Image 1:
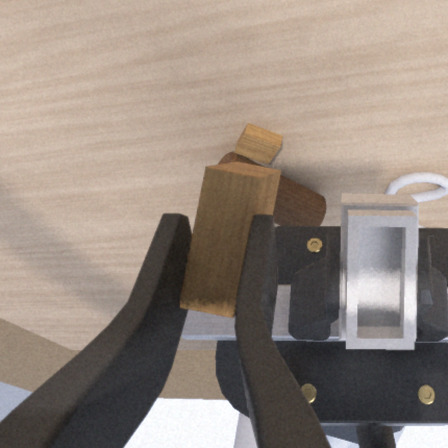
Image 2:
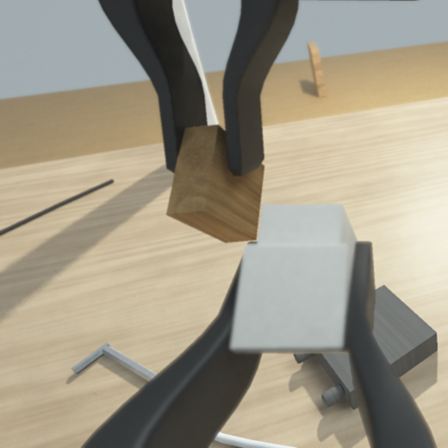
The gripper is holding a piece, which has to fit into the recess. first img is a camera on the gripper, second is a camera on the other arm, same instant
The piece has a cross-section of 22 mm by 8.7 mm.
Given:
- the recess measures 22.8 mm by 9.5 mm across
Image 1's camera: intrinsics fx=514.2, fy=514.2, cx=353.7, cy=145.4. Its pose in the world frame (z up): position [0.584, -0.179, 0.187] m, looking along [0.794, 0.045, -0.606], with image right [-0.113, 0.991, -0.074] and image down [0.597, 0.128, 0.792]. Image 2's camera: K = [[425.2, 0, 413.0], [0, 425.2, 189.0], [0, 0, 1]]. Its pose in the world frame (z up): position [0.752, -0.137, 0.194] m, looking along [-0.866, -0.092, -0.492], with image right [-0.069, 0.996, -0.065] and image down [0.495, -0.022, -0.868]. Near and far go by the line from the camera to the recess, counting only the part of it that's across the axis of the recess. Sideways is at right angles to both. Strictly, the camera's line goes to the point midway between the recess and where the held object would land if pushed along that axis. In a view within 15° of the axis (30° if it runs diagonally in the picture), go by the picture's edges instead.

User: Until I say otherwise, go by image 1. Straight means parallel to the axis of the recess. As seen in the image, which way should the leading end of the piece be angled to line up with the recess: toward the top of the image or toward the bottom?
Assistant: top
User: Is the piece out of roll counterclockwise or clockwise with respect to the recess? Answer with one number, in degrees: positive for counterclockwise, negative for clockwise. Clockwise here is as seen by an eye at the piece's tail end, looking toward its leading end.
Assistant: -10
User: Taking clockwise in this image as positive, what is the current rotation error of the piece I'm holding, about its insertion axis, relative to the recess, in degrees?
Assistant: +10°
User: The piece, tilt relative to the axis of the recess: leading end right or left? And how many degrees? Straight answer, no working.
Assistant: right, 1°
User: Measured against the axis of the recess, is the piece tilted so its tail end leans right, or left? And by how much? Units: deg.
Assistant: left, 1°
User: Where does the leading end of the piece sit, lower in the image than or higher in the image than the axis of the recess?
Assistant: higher
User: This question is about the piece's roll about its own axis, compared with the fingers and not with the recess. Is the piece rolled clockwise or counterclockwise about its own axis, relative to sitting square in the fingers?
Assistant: clockwise
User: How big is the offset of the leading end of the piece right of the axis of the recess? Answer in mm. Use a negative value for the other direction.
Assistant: -26.0
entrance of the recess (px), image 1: (381, 282)
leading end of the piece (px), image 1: (248, 221)
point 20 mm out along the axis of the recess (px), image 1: (390, 319)
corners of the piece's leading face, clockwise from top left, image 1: (237, 161), (281, 170), (259, 281), (215, 272)
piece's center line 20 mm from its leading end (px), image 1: (221, 241)
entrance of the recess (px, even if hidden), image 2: (317, 226)
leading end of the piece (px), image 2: (215, 229)
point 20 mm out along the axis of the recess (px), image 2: (324, 139)
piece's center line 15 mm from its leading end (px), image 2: (224, 170)
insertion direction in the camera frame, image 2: [0.01, 0.93, -0.37]
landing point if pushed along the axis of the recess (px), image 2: (213, 242)
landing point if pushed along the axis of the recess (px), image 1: (251, 218)
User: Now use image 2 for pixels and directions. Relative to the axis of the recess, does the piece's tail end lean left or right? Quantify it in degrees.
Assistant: left, 1°
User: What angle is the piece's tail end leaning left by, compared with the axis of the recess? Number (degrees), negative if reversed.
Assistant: 1
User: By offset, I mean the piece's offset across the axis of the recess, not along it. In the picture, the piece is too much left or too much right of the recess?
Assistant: Too much left
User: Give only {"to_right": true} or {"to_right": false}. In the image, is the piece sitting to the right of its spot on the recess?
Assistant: {"to_right": false}
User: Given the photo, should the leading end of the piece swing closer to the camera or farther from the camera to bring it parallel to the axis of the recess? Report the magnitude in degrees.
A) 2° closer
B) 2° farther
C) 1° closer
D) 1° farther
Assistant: B
